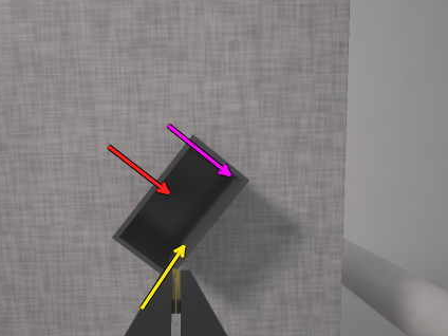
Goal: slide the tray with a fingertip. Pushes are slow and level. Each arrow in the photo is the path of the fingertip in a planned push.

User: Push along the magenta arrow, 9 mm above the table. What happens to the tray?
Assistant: It slides, and turns clockwise by about 45° (seen from above).
